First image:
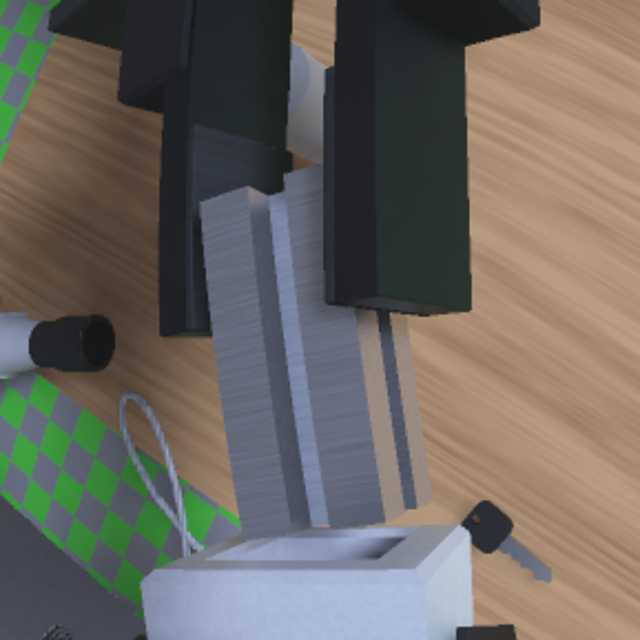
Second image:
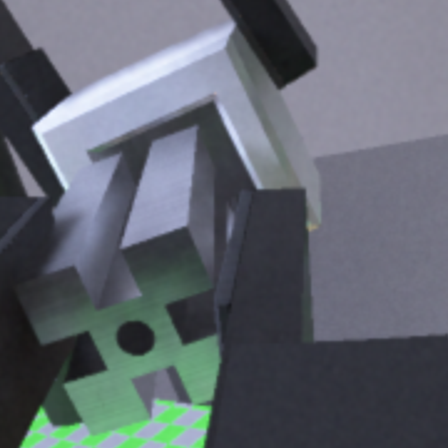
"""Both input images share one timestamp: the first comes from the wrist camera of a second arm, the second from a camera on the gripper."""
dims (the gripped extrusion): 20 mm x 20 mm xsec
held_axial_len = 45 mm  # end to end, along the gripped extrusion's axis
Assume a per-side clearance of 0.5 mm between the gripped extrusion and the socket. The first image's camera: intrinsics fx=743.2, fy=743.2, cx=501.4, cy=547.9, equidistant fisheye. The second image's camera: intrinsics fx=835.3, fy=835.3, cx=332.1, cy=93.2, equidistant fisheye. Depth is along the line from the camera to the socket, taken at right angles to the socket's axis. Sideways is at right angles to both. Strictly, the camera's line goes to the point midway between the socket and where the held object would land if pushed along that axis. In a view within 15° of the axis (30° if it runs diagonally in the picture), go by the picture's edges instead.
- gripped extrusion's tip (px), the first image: (342, 519)
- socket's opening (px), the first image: (318, 542)
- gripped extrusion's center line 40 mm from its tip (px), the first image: (303, 232)
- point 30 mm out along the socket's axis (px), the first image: (308, 321)
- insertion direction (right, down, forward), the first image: [0.03, 0.98, 0.18]
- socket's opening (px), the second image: (182, 187)
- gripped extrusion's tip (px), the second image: (161, 205)
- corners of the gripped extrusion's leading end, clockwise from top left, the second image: (78, 168), (197, 125), (243, 239), (128, 280)
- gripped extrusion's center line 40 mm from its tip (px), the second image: (139, 317)
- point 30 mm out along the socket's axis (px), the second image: (148, 266)
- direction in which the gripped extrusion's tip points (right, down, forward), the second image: [-0.13, -0.19, 0.97]
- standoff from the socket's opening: 3.0 mm
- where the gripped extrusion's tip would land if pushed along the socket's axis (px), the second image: (164, 198)
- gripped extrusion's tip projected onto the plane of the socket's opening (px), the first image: (344, 541)

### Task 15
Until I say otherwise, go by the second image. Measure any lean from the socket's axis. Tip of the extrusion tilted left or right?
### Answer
Left

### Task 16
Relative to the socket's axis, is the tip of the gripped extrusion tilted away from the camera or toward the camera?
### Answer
away

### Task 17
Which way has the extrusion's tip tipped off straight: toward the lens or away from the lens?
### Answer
Away from the lens, by 4.6°.

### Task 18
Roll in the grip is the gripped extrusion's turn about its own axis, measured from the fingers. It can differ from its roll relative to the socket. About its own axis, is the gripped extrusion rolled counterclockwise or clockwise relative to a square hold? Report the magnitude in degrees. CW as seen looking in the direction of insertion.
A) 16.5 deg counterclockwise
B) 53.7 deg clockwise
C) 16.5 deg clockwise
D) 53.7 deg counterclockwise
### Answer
A

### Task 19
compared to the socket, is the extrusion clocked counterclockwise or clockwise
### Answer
clockwise

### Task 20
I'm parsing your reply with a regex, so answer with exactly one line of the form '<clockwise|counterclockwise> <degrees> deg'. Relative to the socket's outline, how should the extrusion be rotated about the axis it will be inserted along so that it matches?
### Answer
counterclockwise 5.3 deg
